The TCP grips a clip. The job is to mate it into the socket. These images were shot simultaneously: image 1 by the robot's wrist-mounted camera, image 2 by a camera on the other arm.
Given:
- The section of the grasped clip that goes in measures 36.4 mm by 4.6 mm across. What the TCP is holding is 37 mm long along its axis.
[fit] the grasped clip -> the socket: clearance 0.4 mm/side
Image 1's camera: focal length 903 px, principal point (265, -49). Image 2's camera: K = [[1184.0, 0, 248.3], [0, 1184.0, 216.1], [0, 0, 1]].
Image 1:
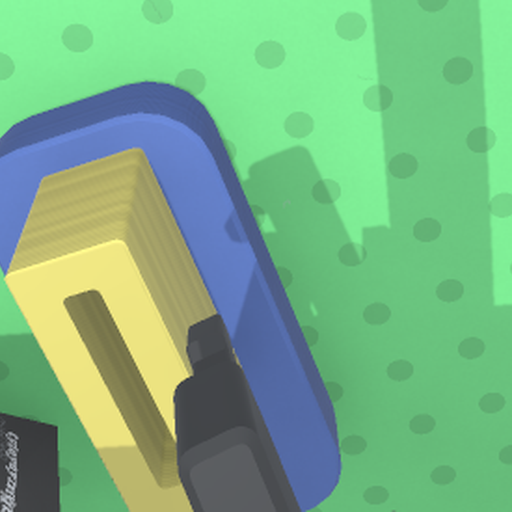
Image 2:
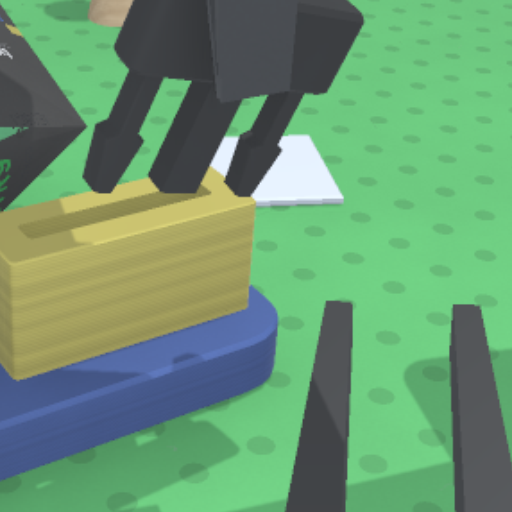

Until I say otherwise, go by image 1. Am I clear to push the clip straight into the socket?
No. Swing the clip's back end 4° left and 20° farther from the camera, pivoting on its leading end. Shift the clip 16.6 mm left and 7.1 mm farther from the camera. Then guide it straight in.
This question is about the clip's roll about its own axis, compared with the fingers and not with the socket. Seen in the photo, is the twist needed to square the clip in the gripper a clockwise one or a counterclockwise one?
It's a clockwise twist.
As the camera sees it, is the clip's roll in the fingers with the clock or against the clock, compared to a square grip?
against the clock
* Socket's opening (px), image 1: (130, 393)
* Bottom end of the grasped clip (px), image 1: (251, 437)
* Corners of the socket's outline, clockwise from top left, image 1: (60, 299), (97, 287), (194, 480), (160, 490)
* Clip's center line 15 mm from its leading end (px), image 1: (266, 506)
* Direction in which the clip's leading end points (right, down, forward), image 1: [-0.13, 0.02, 0.99]
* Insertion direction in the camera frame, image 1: [-0.02, -0.32, 0.95]
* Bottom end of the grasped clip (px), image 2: (170, 186)
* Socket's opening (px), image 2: (118, 209)
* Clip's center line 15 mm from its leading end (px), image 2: (207, 110)
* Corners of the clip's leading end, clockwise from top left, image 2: (80, 174), (238, 181), (252, 197), (93, 192)
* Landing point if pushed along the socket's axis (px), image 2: (168, 255)
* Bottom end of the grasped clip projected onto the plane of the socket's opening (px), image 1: (250, 359)
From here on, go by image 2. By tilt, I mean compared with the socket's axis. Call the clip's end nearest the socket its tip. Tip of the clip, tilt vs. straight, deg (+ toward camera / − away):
-2°
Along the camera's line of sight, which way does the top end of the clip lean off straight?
Toward the camera
